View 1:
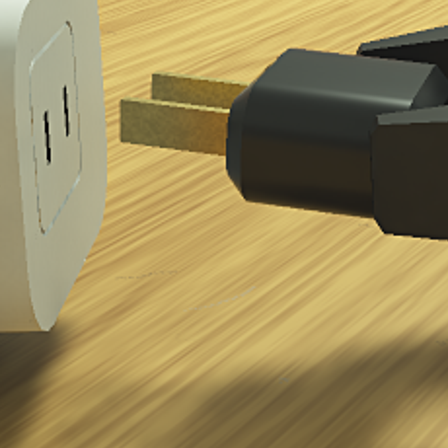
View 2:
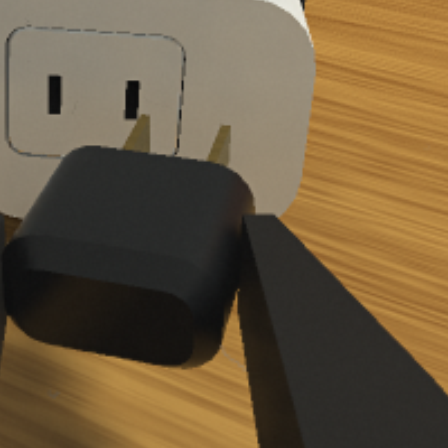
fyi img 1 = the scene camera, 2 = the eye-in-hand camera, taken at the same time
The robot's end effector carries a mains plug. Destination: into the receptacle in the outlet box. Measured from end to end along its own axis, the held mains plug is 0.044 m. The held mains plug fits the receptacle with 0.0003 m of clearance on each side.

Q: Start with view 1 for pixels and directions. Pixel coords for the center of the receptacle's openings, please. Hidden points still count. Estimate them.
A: (57, 124)
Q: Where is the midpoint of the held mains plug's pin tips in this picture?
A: (136, 105)
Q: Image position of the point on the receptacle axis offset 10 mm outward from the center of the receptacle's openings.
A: (132, 122)
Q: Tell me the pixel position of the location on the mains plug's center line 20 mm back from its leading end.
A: (271, 122)
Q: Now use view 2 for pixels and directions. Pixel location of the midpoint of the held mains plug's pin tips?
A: (185, 136)
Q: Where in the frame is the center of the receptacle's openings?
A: (93, 97)
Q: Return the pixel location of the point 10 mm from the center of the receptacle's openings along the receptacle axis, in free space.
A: (87, 124)
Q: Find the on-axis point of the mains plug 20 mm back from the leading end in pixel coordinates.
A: (152, 206)
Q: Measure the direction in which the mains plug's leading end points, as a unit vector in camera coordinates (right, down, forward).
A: [0.28, -0.45, 0.85]
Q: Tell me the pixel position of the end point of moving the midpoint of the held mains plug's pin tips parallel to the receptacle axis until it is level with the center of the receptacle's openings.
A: (186, 114)
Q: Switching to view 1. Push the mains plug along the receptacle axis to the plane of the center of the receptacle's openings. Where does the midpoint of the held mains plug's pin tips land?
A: (79, 106)
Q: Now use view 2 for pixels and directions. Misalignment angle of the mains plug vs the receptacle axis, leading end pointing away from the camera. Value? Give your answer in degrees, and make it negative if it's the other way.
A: -5.8
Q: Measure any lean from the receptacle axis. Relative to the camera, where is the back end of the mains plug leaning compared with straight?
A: Away from the camera
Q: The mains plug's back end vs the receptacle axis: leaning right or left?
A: left
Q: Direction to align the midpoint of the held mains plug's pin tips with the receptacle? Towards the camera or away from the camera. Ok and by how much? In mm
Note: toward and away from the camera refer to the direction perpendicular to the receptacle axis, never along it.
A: 1 mm towards
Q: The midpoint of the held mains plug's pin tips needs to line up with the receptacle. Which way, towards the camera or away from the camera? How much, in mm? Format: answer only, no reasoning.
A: 1 mm towards
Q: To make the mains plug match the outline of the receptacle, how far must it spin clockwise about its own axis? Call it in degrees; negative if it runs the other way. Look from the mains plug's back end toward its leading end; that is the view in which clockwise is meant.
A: 2.8
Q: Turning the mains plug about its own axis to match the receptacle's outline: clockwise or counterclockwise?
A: clockwise
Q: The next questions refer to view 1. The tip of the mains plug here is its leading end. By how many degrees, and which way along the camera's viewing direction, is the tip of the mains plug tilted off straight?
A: 10.5° away from the camera
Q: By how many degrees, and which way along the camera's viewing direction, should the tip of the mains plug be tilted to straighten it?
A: 10.5° toward the camera
